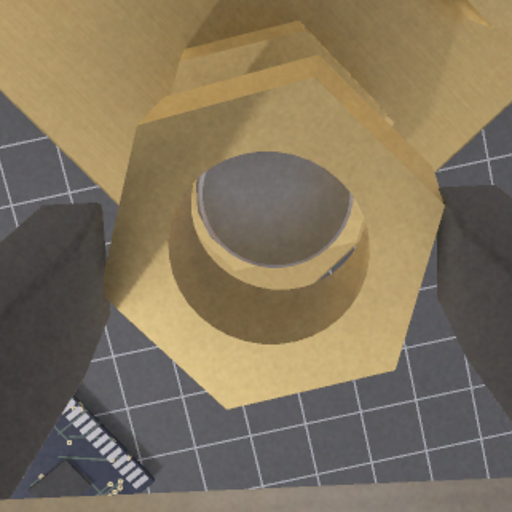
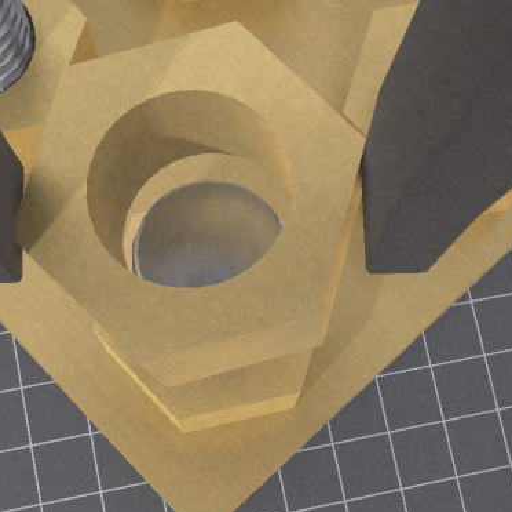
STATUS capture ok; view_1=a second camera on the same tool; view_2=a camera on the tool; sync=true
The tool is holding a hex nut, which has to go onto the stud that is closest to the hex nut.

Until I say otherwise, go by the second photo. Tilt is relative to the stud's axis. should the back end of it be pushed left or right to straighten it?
right
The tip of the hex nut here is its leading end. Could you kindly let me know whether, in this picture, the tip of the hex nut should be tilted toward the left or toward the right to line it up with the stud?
The tip should be tilted toward the left.
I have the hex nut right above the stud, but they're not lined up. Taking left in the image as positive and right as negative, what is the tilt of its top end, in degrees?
6°
